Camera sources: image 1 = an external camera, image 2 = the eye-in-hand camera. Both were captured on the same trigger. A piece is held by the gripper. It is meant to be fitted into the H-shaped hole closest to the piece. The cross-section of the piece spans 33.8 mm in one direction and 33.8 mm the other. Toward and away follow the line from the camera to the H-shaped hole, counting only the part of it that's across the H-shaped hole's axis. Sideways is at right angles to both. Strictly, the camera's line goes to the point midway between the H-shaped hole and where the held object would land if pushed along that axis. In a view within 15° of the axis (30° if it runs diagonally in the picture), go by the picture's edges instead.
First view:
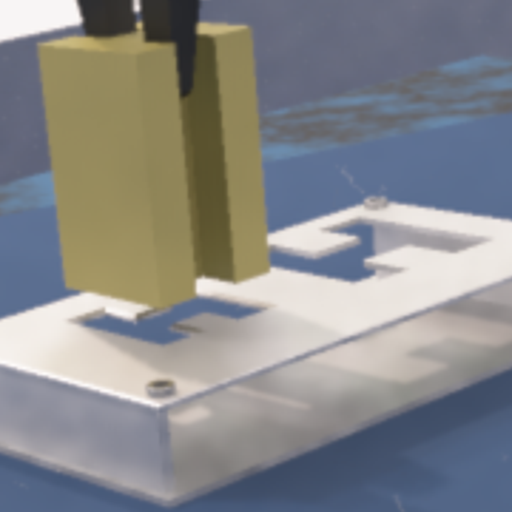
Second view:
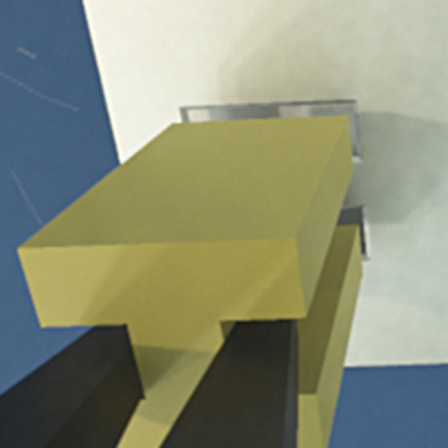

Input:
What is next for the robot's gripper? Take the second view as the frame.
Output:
It's lined up and straight, so push it straight in.
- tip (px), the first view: (167, 280)
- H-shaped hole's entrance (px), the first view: (170, 313)
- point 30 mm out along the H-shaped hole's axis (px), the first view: (158, 186)
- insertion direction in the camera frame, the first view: [0.09, 0.92, 0.37]
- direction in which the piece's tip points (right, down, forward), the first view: [0.09, 0.92, 0.37]
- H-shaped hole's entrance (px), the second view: (279, 187)
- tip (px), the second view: (271, 201)
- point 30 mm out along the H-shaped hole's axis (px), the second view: (244, 248)
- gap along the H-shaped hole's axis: 0.80 cm
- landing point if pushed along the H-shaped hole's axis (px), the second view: (279, 187)
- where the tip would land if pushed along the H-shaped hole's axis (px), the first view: (170, 313)
